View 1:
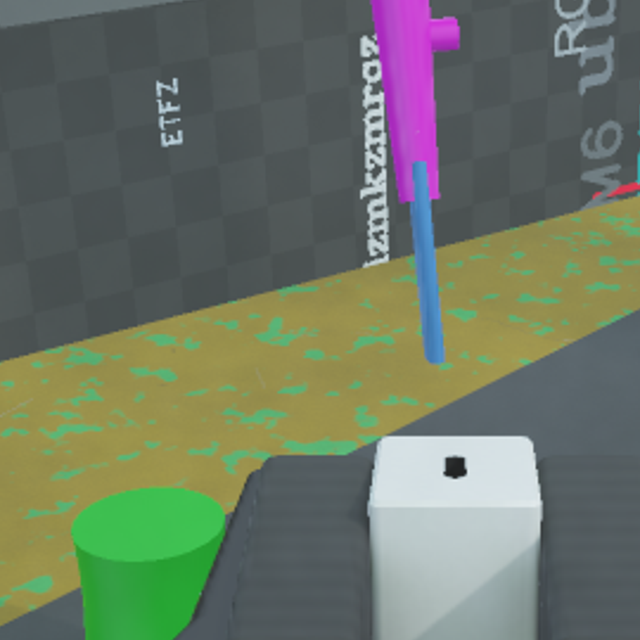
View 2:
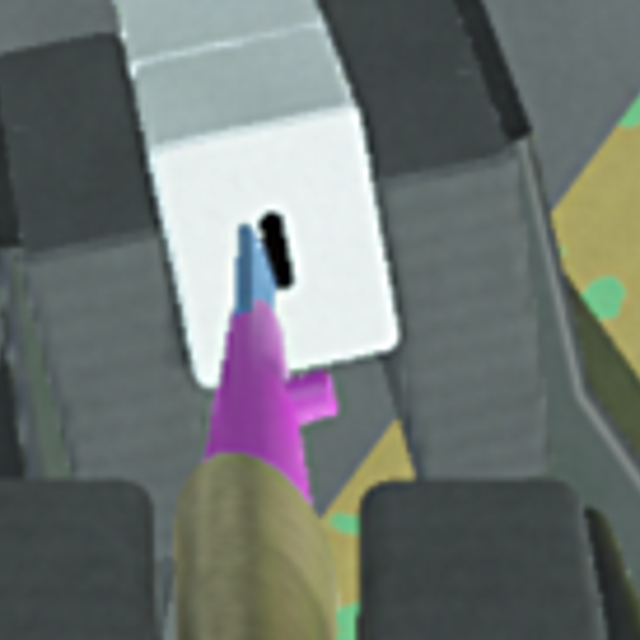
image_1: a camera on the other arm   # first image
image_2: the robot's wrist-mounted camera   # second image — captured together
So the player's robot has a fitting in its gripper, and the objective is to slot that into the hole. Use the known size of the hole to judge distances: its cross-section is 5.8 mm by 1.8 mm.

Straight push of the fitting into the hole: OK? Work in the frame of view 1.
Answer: Not yet. Swing the fitting's rear end 5° to the right and 7° nearer to the camera, pivoting on its tip. Twist it 8° clockwise, as seen from its rear end. Move the fitting 2 mm to the right and 4 mm nearer to the camera. Then guide it straight in.
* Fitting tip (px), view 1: (434, 360)
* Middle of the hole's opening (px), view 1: (455, 466)
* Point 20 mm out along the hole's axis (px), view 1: (455, 217)
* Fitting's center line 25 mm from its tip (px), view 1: (403, 39)
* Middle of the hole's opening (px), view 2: (276, 251)
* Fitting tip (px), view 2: (255, 260)
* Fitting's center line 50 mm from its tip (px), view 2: (256, 611)
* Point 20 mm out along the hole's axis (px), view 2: (318, 397)
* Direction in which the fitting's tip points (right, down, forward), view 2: [-0.02, -0.40, 0.91]
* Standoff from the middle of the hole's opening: 8 mm
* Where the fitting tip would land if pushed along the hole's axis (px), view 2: (241, 206)
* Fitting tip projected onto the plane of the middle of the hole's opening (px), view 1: (435, 453)
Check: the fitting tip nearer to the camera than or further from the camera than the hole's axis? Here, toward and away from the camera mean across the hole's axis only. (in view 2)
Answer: Nearer
